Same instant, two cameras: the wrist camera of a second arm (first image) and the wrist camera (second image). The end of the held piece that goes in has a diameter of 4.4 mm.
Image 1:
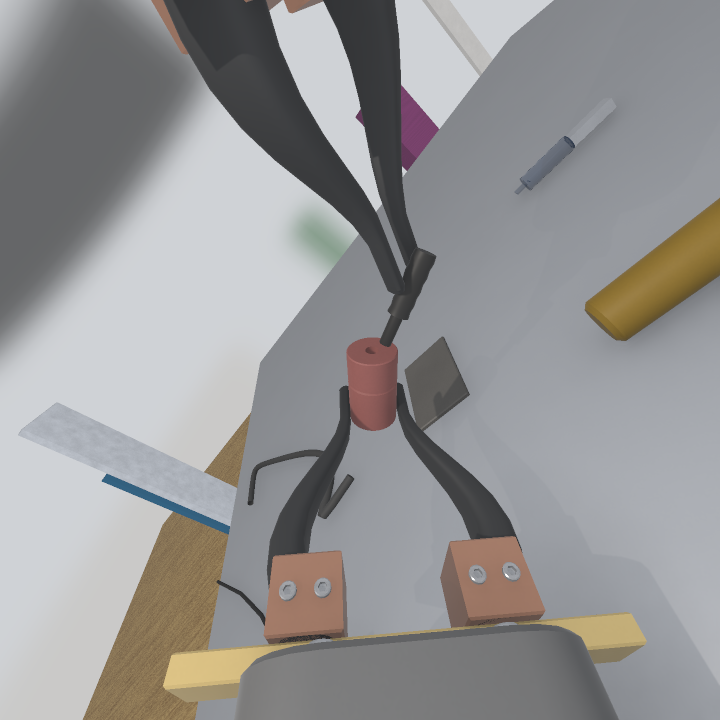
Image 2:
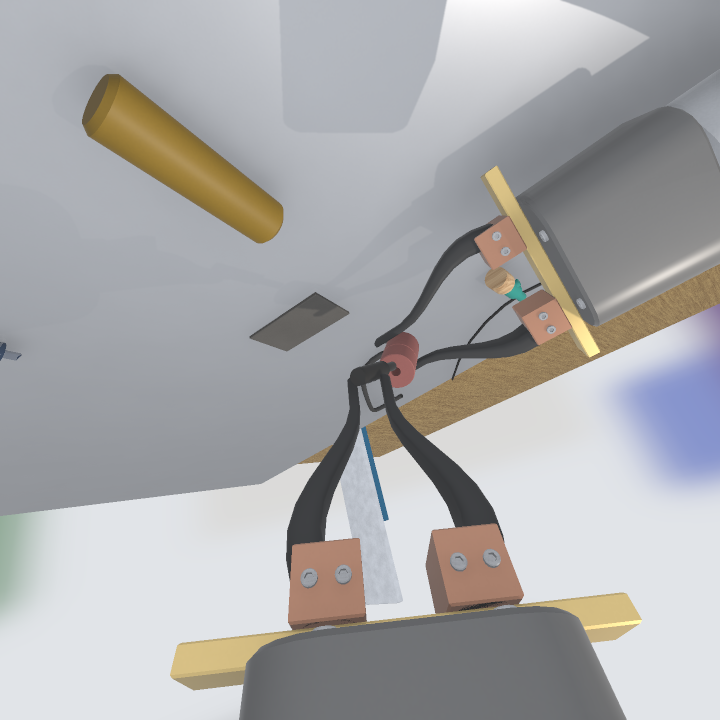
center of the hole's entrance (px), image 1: (372, 350)
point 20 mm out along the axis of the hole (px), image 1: (371, 299)
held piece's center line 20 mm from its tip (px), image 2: (373, 372)
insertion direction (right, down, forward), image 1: [0.03, 0.82, 0.57]

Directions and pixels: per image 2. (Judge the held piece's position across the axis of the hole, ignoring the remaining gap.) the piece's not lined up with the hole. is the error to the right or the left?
to the left

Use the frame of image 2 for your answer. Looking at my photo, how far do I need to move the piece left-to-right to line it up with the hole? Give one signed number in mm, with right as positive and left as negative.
+2.2 mm
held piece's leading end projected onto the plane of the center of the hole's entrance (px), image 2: (393, 362)
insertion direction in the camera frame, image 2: [0.21, -0.41, 0.89]
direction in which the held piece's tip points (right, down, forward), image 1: [-0.35, 0.83, 0.44]

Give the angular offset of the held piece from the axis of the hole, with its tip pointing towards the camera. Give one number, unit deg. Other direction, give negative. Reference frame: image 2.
-12

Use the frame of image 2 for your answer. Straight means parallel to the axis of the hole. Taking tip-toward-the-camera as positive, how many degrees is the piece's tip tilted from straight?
-12 degrees

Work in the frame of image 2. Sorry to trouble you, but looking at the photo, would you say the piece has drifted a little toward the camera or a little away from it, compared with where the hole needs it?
toward

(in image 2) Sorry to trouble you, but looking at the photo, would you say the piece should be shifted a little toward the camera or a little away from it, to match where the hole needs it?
away

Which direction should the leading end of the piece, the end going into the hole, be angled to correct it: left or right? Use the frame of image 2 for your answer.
left
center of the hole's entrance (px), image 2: (395, 371)
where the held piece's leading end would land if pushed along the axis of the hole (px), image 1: (384, 352)
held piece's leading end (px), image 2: (392, 366)
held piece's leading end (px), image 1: (384, 343)

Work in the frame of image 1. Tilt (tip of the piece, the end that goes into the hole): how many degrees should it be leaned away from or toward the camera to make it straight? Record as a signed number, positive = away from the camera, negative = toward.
8°
